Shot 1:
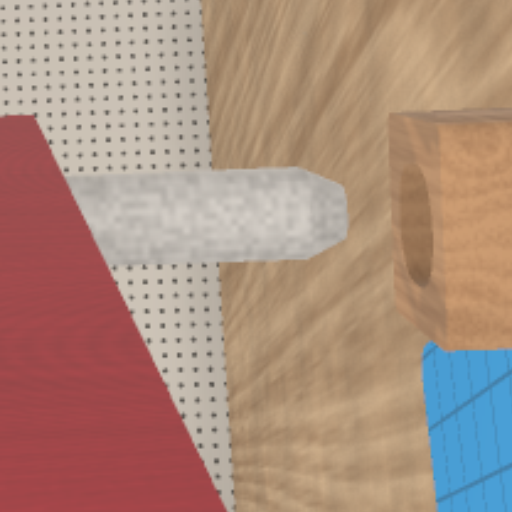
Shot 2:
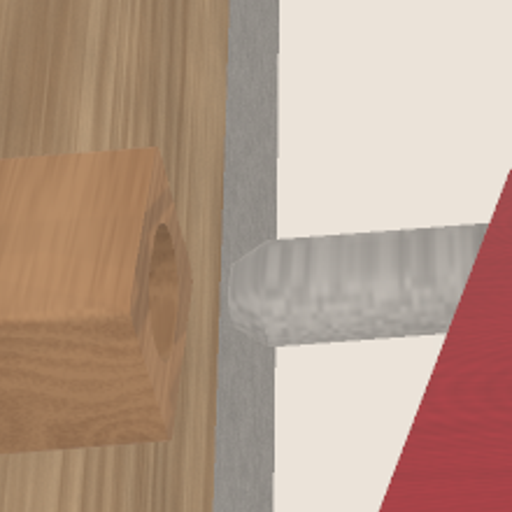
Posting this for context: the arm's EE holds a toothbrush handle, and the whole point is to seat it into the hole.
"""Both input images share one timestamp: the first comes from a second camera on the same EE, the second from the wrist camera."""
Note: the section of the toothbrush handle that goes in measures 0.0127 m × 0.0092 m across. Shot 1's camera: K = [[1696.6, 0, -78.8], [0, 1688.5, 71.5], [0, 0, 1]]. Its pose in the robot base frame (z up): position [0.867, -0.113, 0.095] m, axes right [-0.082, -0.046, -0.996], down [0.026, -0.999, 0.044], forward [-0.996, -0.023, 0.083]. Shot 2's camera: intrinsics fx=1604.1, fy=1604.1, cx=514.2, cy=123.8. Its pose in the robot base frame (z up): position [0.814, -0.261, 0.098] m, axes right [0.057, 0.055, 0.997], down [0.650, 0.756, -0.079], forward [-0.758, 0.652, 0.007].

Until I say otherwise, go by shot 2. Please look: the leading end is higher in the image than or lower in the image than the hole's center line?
Lower
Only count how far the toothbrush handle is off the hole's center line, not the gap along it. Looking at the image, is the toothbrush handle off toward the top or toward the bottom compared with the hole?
It's off toward the bottom of the image.
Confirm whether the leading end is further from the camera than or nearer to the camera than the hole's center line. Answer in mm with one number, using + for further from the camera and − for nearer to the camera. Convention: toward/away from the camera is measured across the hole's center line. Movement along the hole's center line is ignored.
+1.2
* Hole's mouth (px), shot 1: (415, 224)
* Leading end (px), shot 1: (341, 211)
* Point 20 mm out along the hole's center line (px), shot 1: (217, 231)
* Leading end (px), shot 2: (233, 295)
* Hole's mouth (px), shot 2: (164, 291)
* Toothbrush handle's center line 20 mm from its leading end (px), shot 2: (414, 281)
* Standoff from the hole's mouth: 7.4 mm
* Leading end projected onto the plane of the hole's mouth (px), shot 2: (167, 301)
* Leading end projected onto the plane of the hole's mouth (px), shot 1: (414, 208)
